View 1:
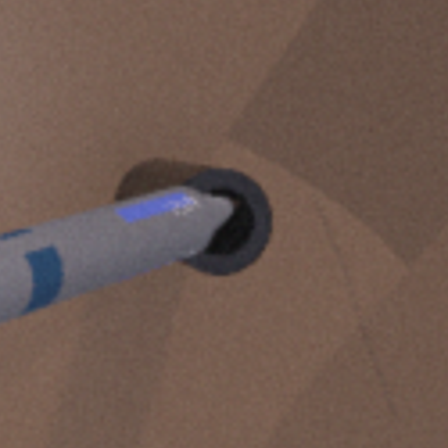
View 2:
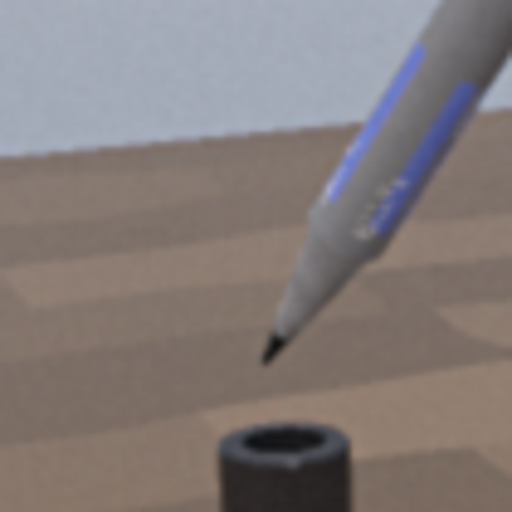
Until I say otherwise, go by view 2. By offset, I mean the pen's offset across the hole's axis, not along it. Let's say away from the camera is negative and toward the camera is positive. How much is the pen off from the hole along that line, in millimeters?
+2.3 mm

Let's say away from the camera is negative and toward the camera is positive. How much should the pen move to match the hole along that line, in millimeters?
-2.3 mm

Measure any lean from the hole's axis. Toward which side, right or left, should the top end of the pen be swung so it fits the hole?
left

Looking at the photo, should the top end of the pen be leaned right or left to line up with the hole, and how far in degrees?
Left, 30°

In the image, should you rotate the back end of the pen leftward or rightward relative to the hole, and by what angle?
Leftward, 30°

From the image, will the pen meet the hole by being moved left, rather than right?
No

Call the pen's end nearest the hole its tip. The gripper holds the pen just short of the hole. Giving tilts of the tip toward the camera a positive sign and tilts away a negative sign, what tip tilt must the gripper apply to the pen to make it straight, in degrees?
+18°

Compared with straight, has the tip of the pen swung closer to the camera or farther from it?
farther
